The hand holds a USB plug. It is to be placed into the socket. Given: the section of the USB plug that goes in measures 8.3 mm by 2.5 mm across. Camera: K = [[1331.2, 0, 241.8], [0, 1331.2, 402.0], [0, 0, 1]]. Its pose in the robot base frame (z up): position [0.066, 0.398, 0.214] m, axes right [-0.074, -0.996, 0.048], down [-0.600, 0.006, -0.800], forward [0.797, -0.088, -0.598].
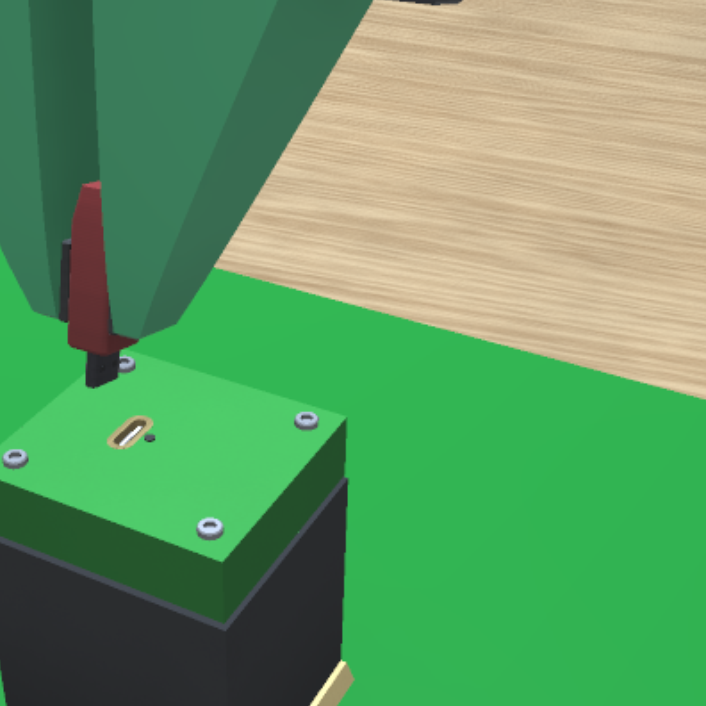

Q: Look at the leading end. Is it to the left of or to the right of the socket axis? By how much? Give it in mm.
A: Left, 4.2 mm

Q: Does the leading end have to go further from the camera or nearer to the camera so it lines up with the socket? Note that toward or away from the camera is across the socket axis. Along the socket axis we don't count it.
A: Nearer

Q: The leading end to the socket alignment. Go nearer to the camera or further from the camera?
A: Nearer

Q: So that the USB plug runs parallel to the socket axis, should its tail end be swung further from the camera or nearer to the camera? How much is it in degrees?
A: Nearer, 13.6 deg

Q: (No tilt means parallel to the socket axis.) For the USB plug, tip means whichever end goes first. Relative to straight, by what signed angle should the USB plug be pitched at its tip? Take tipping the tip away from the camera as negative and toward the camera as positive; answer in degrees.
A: -13.6°

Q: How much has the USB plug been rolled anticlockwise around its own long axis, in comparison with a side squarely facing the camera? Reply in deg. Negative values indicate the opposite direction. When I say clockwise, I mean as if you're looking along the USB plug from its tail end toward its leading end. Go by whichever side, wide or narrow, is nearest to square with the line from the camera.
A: -34.7

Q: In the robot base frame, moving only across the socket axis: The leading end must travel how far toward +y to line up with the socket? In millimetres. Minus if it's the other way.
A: -4.3

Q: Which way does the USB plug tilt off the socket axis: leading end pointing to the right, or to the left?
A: Left

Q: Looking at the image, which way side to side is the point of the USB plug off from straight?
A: Left

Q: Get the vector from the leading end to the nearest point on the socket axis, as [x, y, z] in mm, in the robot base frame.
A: [-0.8, -4.3, 0.3]

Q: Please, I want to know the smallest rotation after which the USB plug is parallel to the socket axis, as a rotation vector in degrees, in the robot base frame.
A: [-6, -14, 1]

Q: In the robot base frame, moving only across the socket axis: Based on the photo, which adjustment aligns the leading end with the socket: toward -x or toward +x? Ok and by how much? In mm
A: -x, 0.8 mm
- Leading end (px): [102, 382]
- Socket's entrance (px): [130, 432]
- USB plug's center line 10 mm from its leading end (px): [104, 328]
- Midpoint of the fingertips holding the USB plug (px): [104, 322]
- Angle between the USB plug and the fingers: 0.0 deg
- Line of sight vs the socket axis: 54.2 deg
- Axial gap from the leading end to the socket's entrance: 10.6 mm
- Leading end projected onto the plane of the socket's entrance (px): [106, 430]
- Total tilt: 15.3 deg
